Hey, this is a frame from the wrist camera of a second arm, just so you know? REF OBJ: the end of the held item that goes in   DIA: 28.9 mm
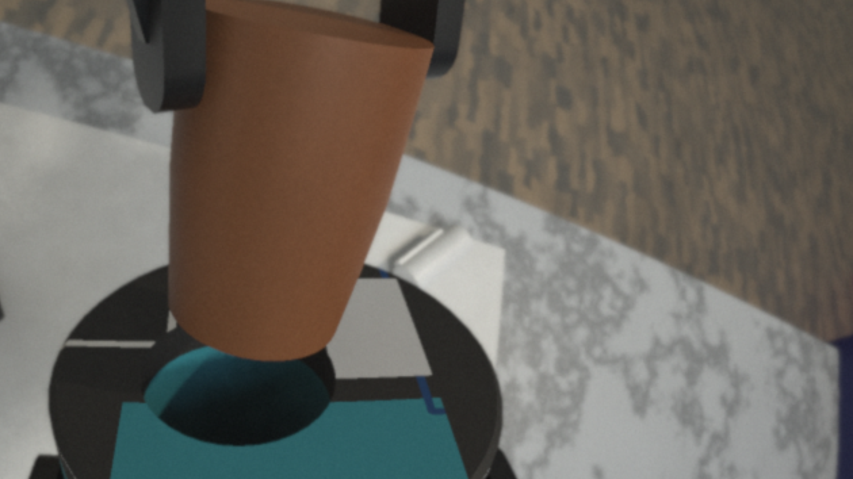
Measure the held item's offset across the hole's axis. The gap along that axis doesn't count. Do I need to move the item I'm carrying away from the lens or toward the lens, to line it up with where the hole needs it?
I need to move it toward the lens.
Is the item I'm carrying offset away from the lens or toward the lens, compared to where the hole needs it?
It's offset away from the lens.
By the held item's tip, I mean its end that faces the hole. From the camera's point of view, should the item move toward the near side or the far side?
Toward the near side.
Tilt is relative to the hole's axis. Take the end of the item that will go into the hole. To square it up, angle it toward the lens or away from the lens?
Away from the lens
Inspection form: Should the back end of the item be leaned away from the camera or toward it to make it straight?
The back end should be leaned 4° toward the camera.
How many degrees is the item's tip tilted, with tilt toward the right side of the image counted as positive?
-8°
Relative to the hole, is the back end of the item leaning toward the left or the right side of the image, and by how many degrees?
Toward the right side, 8 degrees
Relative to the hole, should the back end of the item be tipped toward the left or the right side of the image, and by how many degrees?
Toward the left side, 8 degrees
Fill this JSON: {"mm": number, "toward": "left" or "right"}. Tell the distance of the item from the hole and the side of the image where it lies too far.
{"mm": 2.1, "toward": "right"}
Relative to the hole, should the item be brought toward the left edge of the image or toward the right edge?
It should be brought toward the left edge.
